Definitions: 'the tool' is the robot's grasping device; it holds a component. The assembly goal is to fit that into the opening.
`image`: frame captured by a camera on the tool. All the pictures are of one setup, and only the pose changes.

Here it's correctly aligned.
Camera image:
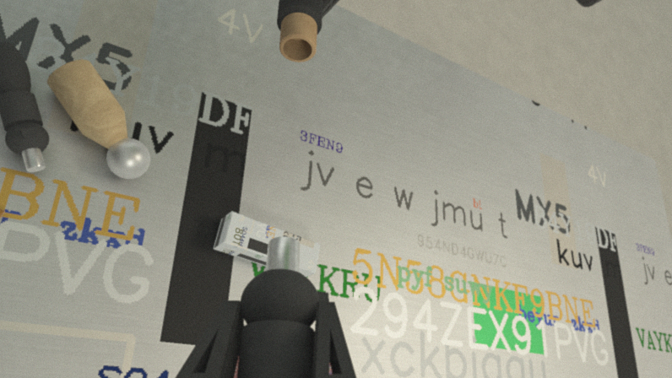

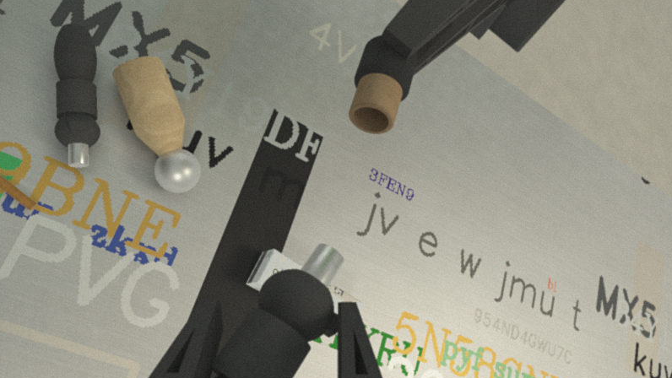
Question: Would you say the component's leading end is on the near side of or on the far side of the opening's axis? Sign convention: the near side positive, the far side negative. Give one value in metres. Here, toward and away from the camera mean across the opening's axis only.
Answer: -0.016
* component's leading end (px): (331, 253)
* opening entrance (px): (370, 119)

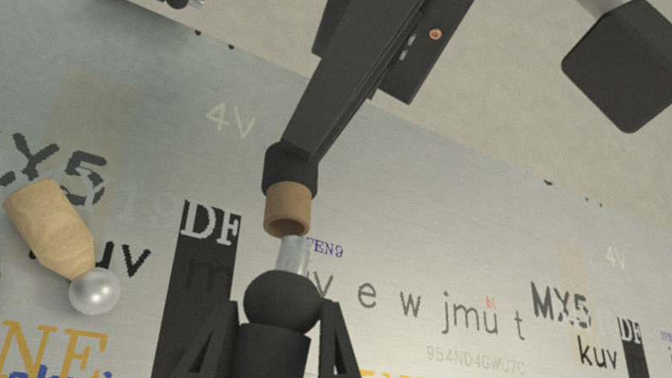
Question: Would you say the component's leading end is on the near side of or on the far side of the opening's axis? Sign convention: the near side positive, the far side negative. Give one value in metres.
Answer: 0.000
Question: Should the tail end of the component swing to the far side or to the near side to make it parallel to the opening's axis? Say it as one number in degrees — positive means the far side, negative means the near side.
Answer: -12.9
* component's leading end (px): (297, 241)
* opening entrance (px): (286, 228)

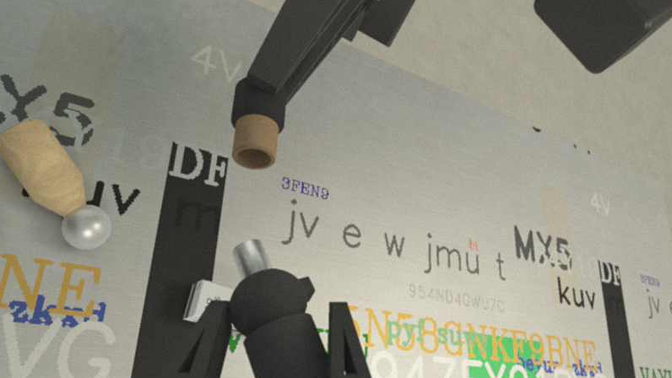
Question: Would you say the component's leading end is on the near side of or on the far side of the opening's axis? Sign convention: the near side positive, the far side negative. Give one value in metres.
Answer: -0.002
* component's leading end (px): (247, 247)
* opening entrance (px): (253, 158)

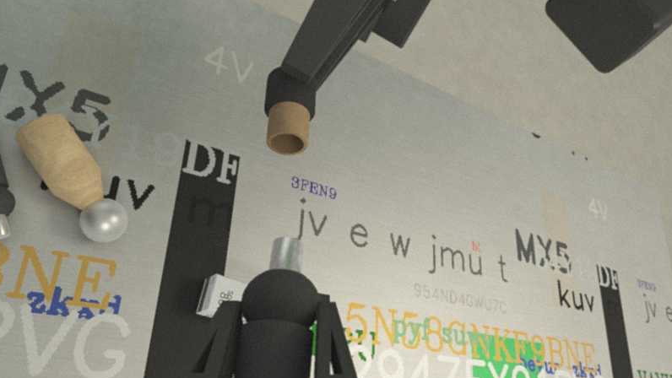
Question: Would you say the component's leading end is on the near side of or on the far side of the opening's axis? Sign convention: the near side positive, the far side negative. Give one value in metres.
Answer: -0.001
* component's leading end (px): (288, 243)
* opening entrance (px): (287, 143)

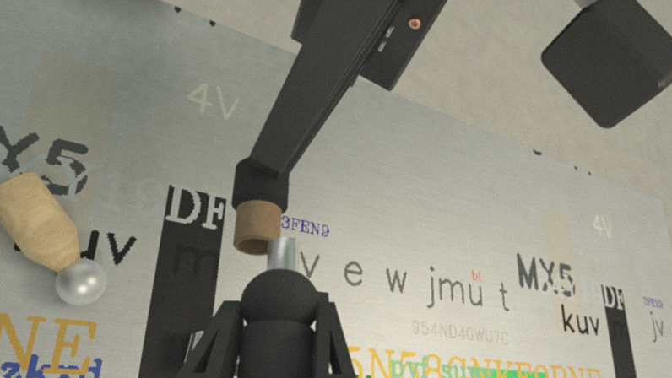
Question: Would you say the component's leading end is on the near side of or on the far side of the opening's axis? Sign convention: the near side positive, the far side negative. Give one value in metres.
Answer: 0.003
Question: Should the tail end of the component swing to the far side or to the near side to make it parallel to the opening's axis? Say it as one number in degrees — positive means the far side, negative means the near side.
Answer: 0.6
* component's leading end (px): (284, 243)
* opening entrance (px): (256, 246)

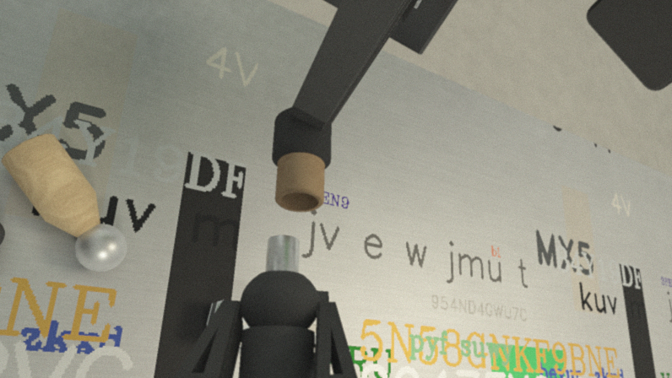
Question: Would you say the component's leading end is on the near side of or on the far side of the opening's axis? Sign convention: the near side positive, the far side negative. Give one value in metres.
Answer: -0.008
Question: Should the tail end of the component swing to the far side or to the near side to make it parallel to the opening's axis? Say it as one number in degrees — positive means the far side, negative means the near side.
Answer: -4.2
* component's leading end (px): (283, 240)
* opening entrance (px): (299, 201)

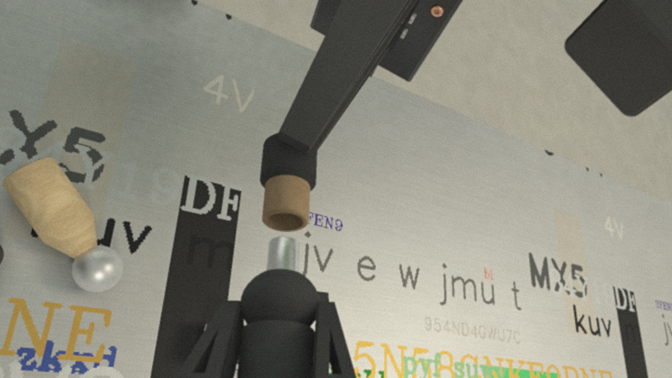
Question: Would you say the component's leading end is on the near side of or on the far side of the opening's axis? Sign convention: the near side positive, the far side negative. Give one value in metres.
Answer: -0.002
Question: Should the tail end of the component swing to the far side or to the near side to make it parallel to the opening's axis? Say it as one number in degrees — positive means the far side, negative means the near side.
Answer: 0.0
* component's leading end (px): (284, 243)
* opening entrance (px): (285, 221)
